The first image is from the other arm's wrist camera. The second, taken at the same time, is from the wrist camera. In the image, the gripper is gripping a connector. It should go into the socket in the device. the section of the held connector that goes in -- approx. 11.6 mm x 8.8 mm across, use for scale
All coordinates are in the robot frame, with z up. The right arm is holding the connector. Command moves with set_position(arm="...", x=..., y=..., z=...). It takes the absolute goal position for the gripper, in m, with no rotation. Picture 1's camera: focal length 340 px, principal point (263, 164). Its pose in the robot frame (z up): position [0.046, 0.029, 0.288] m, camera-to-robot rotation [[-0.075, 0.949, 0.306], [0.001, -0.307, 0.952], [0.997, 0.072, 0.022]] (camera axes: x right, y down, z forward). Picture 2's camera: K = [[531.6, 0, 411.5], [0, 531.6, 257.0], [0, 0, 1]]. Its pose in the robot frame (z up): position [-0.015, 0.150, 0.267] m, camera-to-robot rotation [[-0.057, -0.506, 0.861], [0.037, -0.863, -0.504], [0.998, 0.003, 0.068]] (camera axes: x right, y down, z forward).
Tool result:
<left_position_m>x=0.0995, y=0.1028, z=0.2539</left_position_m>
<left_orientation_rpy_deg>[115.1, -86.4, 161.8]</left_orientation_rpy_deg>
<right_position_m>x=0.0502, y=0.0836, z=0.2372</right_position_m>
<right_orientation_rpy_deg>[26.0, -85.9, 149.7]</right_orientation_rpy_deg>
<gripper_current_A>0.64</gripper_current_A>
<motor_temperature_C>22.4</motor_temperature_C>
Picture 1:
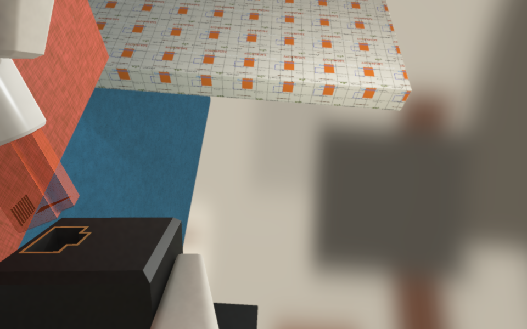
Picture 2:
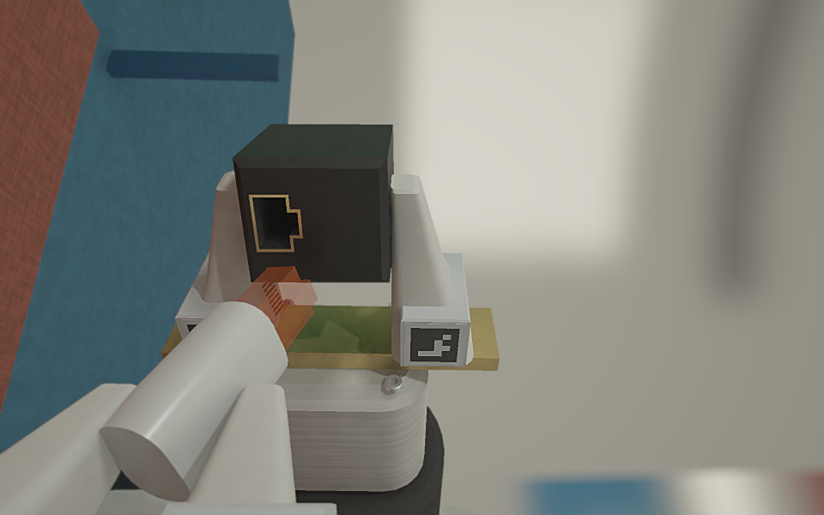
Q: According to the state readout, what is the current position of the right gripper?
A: x=0.0502, y=0.0836, z=0.2372
